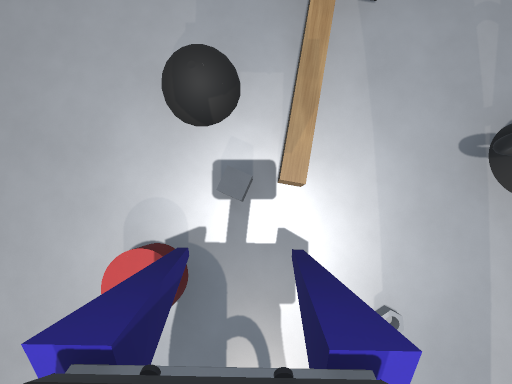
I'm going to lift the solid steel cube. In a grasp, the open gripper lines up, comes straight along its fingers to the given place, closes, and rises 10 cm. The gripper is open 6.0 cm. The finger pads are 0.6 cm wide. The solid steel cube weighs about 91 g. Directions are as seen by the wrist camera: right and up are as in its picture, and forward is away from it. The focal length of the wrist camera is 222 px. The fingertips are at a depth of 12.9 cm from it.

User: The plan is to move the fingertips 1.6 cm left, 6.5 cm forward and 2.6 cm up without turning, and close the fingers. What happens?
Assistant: It slips out as the fingers close.

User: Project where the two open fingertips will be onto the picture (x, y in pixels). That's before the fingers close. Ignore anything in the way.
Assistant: (193, 202) and (261, 202)

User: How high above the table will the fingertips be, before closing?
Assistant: 1.1 cm
